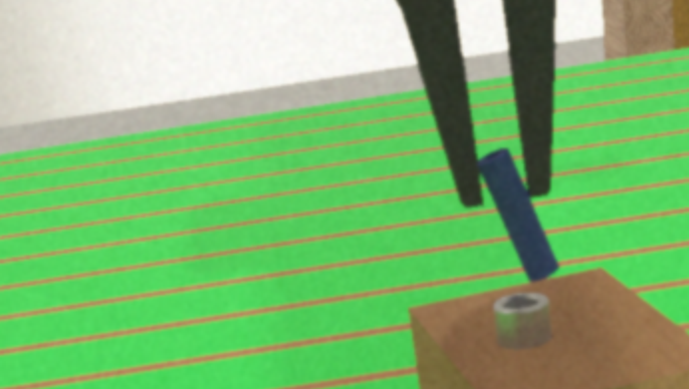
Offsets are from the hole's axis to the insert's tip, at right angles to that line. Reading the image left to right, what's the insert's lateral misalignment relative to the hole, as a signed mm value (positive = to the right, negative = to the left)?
+5 mm
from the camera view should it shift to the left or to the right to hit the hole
to the left
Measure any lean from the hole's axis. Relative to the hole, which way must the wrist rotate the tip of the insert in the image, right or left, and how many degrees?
Left, 17 degrees
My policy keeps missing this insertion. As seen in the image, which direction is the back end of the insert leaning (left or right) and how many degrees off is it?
Left, 17 degrees
